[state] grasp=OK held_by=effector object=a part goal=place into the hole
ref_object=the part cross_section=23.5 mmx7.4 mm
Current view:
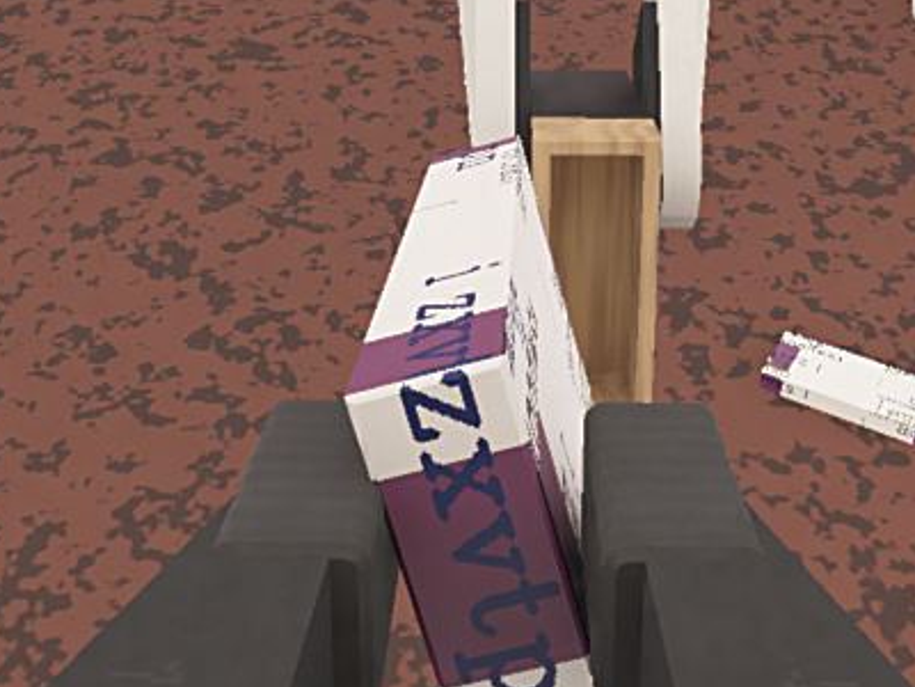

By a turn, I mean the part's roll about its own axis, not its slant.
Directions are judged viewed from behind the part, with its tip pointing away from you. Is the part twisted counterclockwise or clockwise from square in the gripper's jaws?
Counterclockwise
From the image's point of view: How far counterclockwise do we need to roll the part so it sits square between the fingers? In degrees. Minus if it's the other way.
-16
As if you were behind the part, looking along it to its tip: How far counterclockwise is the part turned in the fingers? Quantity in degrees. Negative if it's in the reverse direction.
16
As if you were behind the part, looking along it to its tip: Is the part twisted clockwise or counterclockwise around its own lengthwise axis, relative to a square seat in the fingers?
Counterclockwise
